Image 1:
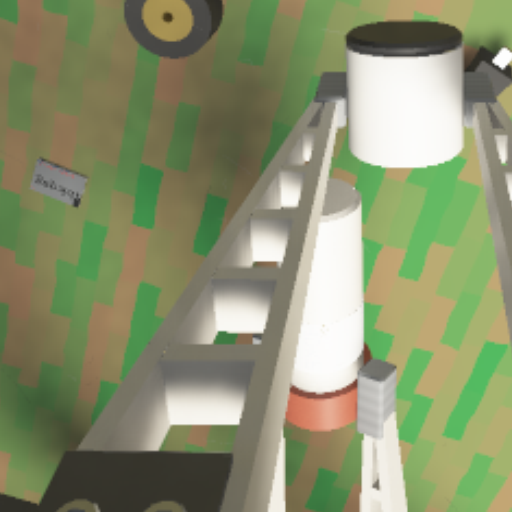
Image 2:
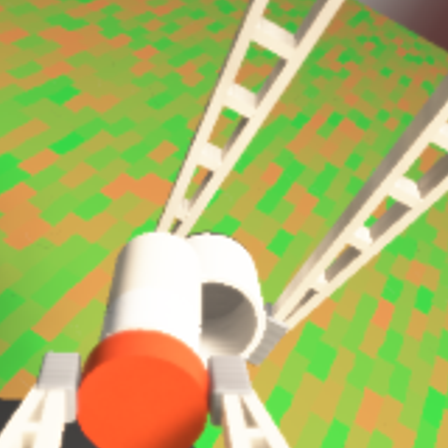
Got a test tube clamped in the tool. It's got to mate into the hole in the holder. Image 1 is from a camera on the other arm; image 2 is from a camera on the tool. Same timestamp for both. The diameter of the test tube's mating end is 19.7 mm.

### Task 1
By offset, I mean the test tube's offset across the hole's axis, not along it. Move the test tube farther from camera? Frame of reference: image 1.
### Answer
Yes
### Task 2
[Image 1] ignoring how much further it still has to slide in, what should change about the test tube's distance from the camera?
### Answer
make it farther
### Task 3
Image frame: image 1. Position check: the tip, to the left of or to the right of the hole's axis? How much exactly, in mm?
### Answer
Left, 20.6 mm
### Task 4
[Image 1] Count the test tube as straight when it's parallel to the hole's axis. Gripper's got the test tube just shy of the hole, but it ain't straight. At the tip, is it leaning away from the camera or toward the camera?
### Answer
Toward
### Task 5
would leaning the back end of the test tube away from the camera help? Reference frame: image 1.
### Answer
no
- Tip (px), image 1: (317, 195)
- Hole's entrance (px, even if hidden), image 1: (405, 146)
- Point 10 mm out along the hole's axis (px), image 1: (406, 185)
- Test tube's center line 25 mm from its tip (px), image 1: (321, 291)
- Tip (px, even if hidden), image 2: (157, 269)
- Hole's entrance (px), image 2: (210, 324)
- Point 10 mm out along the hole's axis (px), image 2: (212, 344)
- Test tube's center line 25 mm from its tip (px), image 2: (151, 326)
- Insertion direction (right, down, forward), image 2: [0.05, -0.48, 0.88]
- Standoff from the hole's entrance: 7.7 mm
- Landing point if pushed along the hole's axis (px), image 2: (158, 255)
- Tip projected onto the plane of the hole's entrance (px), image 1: (316, 163)
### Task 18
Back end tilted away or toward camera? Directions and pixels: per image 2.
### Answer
away
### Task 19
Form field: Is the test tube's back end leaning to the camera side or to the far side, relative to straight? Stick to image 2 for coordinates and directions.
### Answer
The back end leans 3° to the far side.
